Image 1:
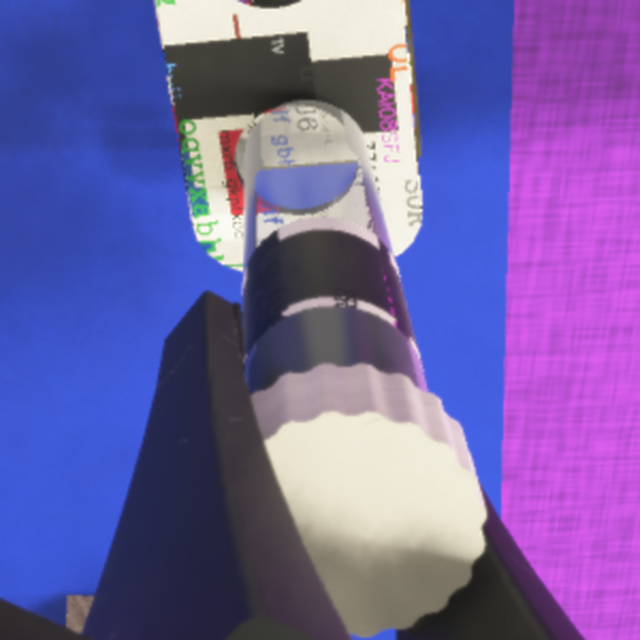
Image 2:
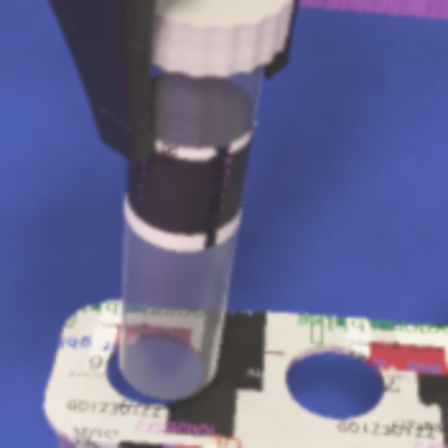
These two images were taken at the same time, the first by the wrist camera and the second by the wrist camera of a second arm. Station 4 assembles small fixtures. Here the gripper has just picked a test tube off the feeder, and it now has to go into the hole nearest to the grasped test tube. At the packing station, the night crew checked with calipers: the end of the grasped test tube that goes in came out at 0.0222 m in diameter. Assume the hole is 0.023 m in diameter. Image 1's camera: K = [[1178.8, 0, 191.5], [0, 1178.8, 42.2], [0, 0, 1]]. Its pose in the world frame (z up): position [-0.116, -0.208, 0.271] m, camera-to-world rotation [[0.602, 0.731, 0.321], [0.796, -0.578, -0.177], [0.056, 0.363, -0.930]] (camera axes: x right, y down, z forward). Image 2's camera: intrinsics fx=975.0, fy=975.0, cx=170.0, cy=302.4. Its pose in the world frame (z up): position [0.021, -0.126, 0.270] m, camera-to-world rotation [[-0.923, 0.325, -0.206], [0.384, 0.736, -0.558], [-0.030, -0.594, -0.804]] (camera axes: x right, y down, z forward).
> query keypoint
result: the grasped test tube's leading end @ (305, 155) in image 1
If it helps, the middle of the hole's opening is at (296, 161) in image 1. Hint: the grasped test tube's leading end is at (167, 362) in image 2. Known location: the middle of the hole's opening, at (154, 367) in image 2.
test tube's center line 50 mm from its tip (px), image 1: (321, 294)
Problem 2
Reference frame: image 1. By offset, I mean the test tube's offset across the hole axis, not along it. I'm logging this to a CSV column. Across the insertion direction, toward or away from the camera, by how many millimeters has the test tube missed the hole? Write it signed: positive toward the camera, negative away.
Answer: 3.7
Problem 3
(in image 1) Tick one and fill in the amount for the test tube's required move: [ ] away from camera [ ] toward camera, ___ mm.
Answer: Away from camera, 3.7 mm
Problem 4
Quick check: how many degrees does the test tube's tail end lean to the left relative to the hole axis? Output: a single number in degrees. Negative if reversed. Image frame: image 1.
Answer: -3
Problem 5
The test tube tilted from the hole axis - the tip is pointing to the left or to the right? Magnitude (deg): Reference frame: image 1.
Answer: left, 3°
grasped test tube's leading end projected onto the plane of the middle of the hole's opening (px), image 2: (167, 375)
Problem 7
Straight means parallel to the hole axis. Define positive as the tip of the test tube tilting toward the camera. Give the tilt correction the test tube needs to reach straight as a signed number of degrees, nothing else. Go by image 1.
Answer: 5
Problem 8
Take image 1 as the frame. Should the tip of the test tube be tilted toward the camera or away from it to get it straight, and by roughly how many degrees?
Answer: Toward the camera, 5°
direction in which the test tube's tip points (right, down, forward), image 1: [0.05, -0.30, 0.95]
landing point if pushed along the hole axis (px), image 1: (306, 144)
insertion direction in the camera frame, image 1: [0.11, -0.38, 0.92]
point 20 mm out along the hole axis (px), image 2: (152, 306)
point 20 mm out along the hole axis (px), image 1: (293, 217)
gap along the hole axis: 4.5 mm
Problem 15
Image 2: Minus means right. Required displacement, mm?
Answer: 3.1 mm
